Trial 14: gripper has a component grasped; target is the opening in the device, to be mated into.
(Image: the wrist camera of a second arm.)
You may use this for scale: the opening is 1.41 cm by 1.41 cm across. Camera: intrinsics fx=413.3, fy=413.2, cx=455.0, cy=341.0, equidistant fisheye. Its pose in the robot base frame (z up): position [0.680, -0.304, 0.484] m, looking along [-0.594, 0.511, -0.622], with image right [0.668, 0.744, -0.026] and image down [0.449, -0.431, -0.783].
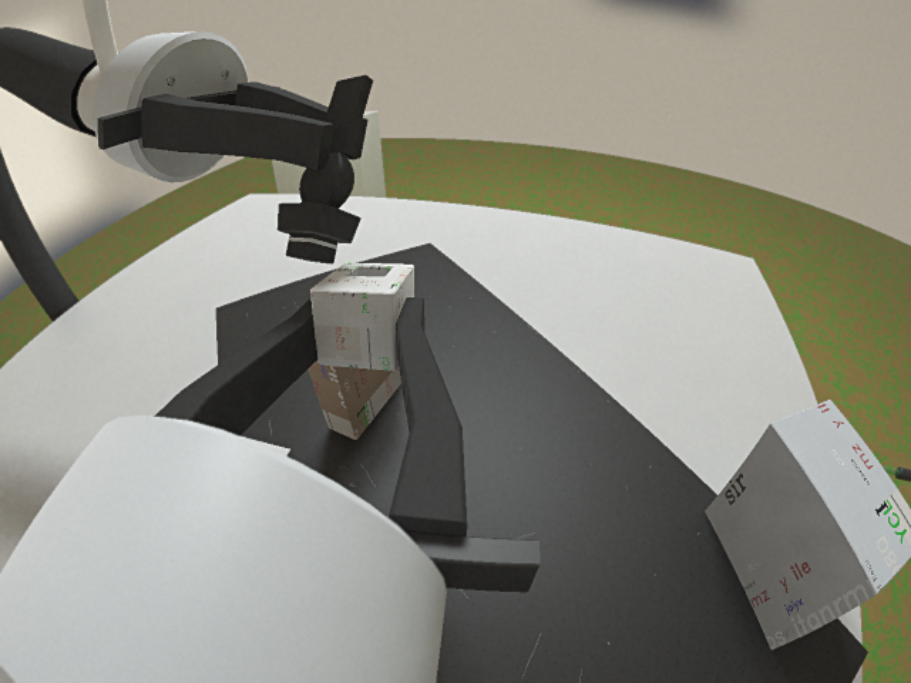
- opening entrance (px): (370, 270)
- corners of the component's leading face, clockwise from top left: (286, 256), (308, 258), (332, 264), (309, 261)
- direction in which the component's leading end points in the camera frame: [-0.19, 0.98, 0.08]
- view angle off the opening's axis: 75 degrees
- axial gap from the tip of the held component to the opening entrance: 0.005 m
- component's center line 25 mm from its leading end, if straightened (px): (305, 192)
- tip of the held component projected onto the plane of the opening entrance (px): (310, 273)
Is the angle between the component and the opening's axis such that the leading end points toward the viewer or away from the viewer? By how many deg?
17 degrees toward
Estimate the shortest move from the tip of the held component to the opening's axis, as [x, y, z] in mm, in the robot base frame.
[11.6, 19.2, -2.2]
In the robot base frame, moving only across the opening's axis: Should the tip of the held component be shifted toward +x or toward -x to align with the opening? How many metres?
0.012 m +x
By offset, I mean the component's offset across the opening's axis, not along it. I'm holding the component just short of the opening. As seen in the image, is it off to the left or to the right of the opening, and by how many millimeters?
To the left, 22 mm
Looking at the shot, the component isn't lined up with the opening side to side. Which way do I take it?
Right
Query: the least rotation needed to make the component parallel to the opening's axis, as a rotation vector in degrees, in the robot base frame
[20, 9, 1]
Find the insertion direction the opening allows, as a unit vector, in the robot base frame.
[0.13, -0.20, -0.97]
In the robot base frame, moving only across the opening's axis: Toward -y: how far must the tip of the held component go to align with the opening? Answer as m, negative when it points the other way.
-0.019
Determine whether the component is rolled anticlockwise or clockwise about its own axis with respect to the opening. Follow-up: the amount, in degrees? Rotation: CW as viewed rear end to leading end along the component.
23 degrees clockwise
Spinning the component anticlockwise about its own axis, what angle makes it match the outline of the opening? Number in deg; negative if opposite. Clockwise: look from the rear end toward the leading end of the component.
23
